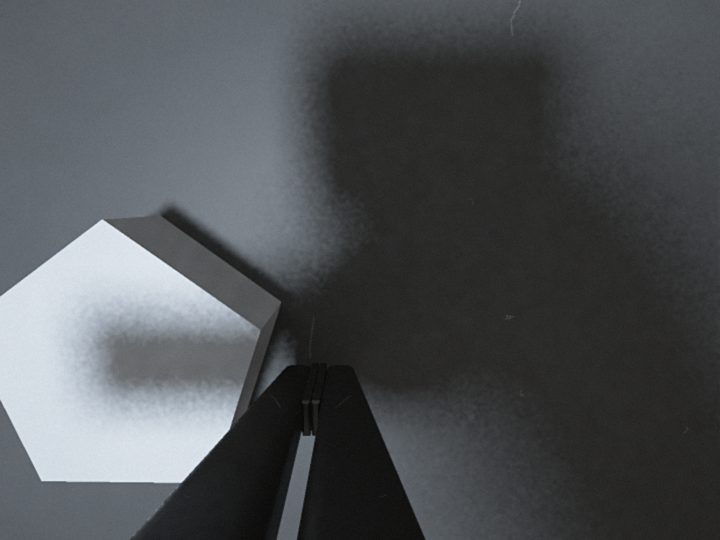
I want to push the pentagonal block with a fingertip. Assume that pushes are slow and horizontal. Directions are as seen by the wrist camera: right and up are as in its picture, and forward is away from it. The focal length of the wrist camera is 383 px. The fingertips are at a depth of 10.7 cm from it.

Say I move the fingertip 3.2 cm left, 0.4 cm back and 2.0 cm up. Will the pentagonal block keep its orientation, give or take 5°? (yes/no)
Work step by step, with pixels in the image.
The push goes from (319, 377) to (199, 306).
In the image, it goes mostly left.
The center of mass is at (145, 352). Projected to the push's height, it's at (156, 344).
The push's line passes above the center of mass.
Pushing left, above the center of mass, turns it counterclockwise.
Answer: no
